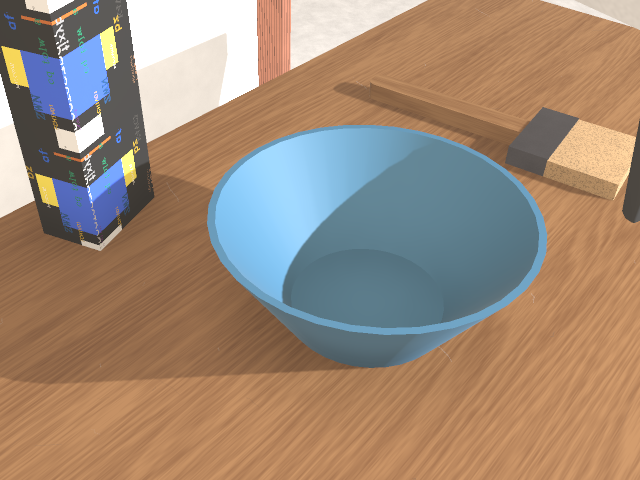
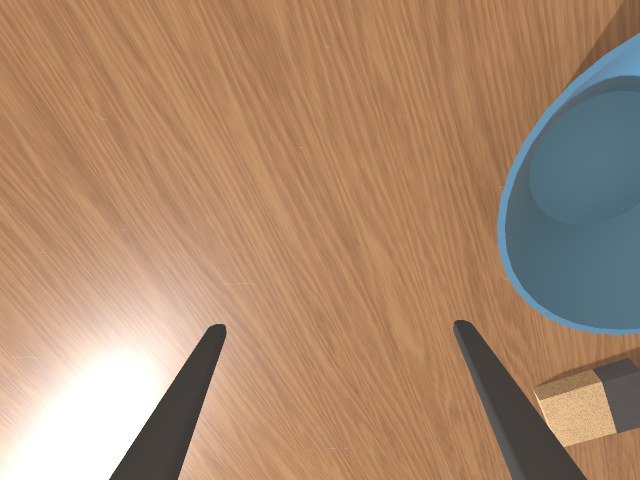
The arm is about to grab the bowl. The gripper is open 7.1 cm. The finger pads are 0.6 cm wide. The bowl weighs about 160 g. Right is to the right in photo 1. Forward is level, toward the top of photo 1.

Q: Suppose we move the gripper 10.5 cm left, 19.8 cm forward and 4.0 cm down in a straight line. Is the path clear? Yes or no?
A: Yes
